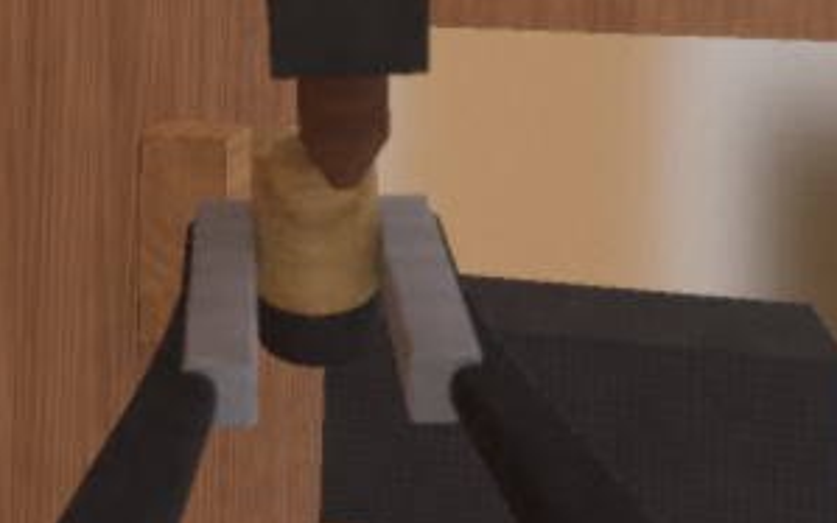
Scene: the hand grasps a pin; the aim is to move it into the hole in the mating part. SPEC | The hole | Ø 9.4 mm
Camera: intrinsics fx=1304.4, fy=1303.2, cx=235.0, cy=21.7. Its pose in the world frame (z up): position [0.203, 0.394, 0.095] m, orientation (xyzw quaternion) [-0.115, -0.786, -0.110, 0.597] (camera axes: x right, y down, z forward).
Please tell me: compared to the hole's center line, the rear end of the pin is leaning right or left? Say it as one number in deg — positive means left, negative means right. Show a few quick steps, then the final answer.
Leading end at [344, 185]
10 mm back along its center line: [343, 91]
If it were straight, that would be at [343, 92]
The difference has a component of 0.1 px left
At about 10.18 px/mm, that's 0.1 / 10.18 = 0.0 mm
Its rear end leans asin(0.0 / 10) = 0° that way
Answer: 0

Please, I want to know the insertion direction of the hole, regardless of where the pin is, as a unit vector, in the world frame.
[0.00, 1.00, -0.01]

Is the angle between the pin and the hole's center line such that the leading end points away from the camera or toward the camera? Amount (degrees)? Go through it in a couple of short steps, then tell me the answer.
If it were straight, the pin would be seen about 65° from end-on
It's seen about 66° from end-on
Its rear end leans 66 - 65 = 1° away from the camera, so its leading end points toward the camera
Answer: 1 degree toward

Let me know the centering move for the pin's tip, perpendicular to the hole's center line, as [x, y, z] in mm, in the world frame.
[-10.0, -0.1, -5.3]

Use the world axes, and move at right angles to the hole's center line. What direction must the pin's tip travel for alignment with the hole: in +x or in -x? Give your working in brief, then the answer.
Move right ≈ -3.2 mm, along [-0.20, 0.01, 0.98]
Move away from the camera ≈ 10.9 mm, along [-0.98, 0.00, -0.20]
x: -3.2 × -0.2 + 10.9 × -0.98 = -10.0 mm
Answer: -x

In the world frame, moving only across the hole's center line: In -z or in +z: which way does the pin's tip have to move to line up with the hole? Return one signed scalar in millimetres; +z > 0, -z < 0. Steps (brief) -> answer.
Move right ≈ -3.2 mm, along [-0.20, 0.01, 0.98]
Move away from the camera ≈ 10.9 mm, along [-0.98, 0.00, -0.20]
z: -3.2 × 0.98 + 10.9 × -0.2 = -5.3 mm
Answer: -5.3

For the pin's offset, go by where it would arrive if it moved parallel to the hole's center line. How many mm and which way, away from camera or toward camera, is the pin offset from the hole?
10.9 mm toward the camera.

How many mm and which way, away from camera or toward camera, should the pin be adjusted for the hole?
10.9 mm away from the camera.
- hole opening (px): [313, 143]
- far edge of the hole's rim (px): [313, 127]
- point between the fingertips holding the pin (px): [341, 34]
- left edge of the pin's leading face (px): [330, 185]

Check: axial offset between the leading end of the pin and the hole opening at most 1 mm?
yes
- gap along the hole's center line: 0.2 mm
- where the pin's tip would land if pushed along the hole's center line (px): [344, 186]
